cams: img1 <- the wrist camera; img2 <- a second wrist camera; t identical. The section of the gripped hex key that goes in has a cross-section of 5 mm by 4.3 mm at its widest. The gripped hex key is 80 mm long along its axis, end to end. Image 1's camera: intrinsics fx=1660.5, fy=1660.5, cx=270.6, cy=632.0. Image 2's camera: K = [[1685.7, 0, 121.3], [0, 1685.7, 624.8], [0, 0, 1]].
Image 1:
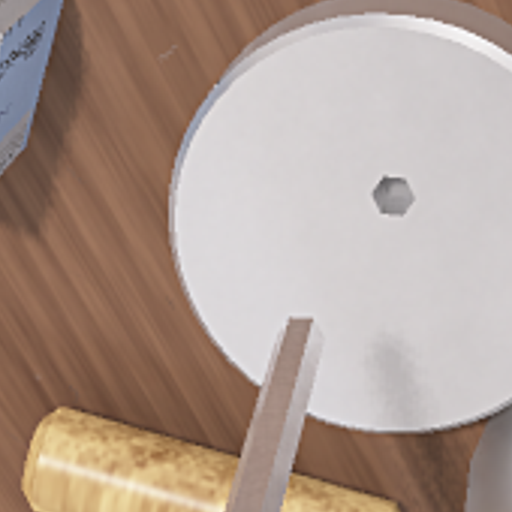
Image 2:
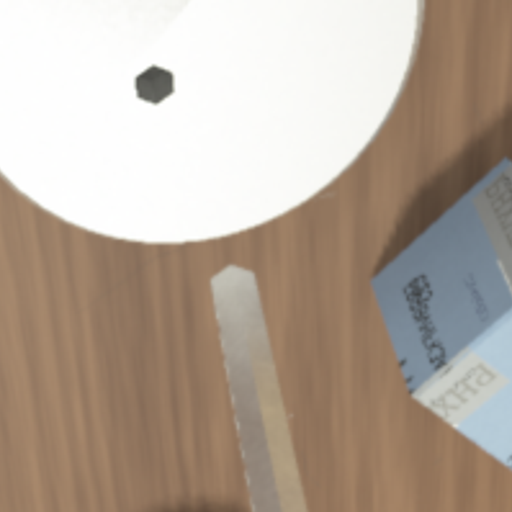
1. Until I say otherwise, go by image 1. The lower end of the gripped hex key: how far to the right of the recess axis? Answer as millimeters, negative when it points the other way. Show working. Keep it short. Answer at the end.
Leading end at (301, 335), recess at (393, 196)
Gap along the axis ≈ 38.3 mm
Pushed straight in, it lands at (361, 193)
Its miss has a component of 30.8 px to the left
Scale that way ≈ 8.23 px/mm
Offset = 30.8 / 8.23 = 3.7 mm
Answer: -3.7
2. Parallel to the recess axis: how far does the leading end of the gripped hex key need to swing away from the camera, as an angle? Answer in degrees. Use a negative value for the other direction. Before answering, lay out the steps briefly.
Leading end at (301, 335)
30 mm back along its center line: (256, 496)
If it were straight, that would be at (238, 486)
The difference has a component of 3.5 px further from the camera
At about 9.21 px/mm, that's 3.5 / 9.21 = 0.4 mm
Its rear end leans asin(0.4 / 30) = 1° that way, so its leading end points nearer to the camera
Answer: +1
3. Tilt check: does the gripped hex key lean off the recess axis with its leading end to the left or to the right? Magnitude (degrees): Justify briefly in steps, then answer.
Leading end at (301, 335)
30 mm back along its center line: (256, 496)
If it were straight, that would be at (238, 486)
The difference has a component of 21.0 px to the right
At about 11.15 px/mm, that's 21.0 / 11.15 = 1.9 mm
Its rear end leans asin(1.9 / 30) = 4° that way, so its leading end points to the left
Answer: Left, 4 degrees
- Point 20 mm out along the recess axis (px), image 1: (367, 265)
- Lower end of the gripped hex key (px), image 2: (233, 284)
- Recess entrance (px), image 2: (154, 85)
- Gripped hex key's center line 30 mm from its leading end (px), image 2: (270, 467)
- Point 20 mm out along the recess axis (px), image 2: (175, 176)
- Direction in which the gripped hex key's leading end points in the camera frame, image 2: [-0.06, -0.68, 0.73]
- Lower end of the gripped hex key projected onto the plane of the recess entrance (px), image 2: (185, 96)
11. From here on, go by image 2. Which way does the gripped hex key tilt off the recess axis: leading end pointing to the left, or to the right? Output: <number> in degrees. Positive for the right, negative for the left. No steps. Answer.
+1
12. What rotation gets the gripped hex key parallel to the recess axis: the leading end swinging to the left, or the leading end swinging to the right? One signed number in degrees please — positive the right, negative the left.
-1
